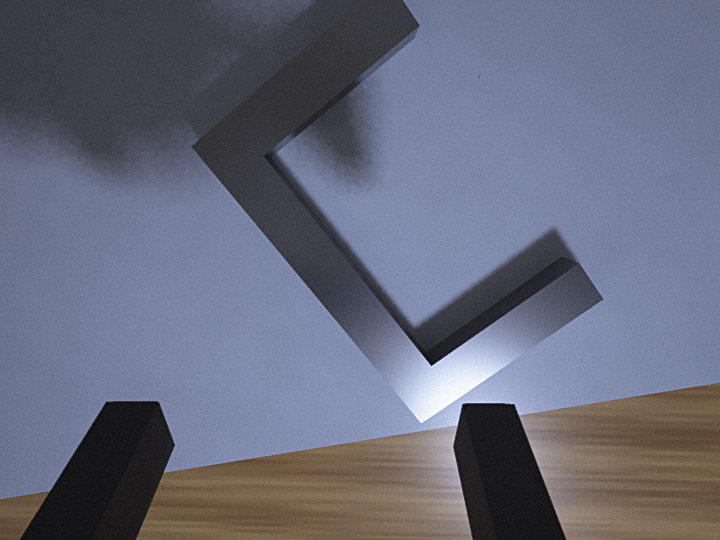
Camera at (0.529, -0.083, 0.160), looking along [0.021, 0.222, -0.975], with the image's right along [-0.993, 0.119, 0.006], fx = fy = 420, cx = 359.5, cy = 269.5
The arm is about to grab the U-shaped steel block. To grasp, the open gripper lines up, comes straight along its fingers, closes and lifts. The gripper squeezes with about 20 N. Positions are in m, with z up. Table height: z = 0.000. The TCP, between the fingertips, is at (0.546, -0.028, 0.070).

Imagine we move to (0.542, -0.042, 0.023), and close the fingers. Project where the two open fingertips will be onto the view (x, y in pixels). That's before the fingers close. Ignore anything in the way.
(234, 301) and (434, 303)

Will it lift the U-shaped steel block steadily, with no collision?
No.

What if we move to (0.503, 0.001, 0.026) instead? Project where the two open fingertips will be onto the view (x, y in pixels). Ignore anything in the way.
(364, 407) and (556, 408)
